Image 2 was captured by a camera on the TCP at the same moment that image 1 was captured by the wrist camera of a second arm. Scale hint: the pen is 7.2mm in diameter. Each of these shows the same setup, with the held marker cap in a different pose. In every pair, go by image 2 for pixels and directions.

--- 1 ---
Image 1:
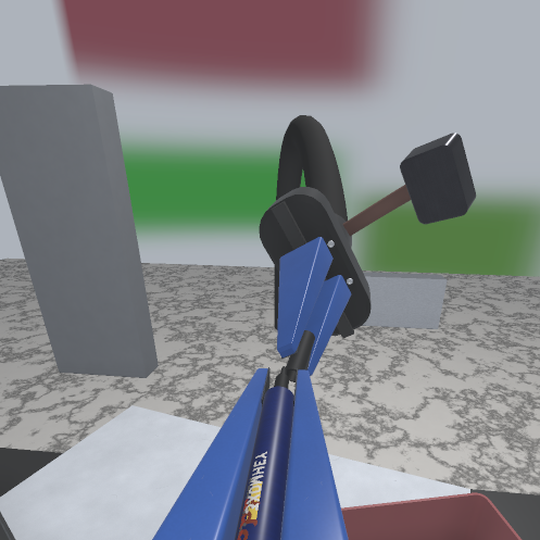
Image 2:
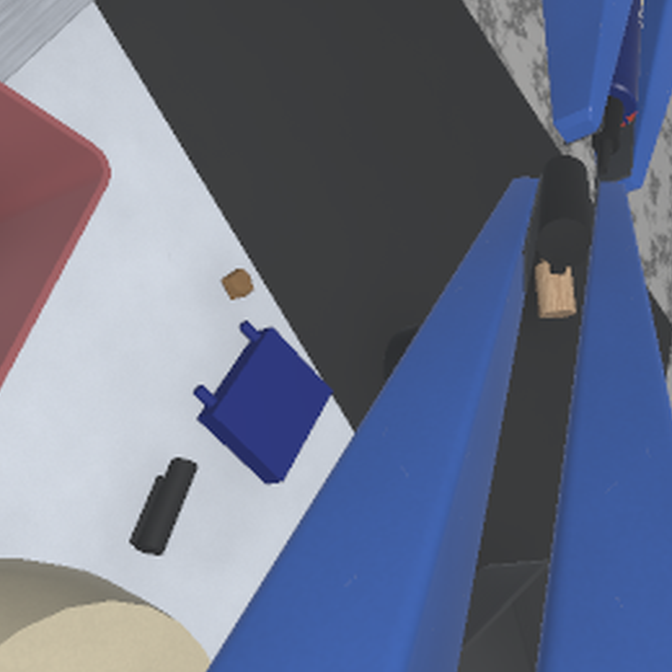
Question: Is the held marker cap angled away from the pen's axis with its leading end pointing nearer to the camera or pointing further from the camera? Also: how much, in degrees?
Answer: Further, 16°

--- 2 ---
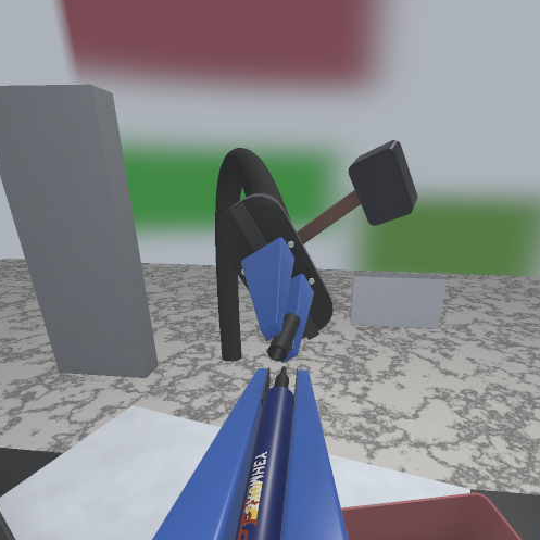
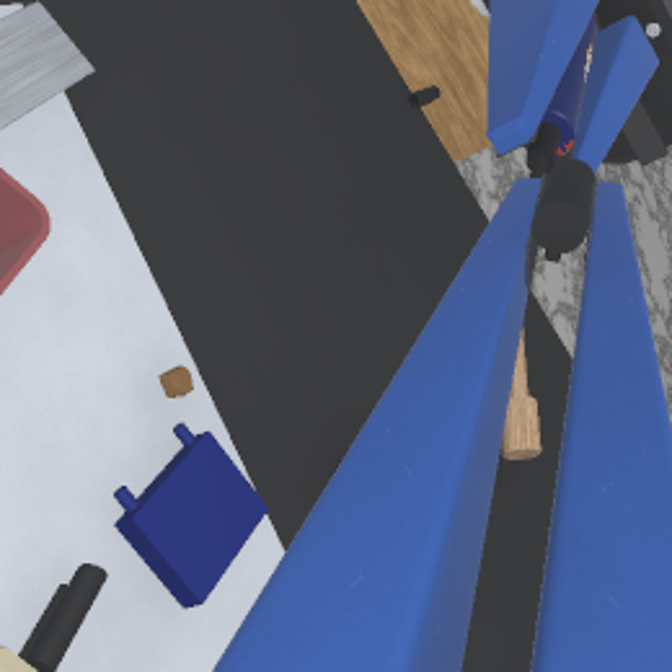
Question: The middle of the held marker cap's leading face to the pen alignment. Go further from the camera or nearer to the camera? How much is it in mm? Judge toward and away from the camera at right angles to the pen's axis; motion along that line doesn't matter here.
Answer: Further, 2.5 mm
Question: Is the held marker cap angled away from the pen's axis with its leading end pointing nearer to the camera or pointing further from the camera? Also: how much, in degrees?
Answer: Further, 11°
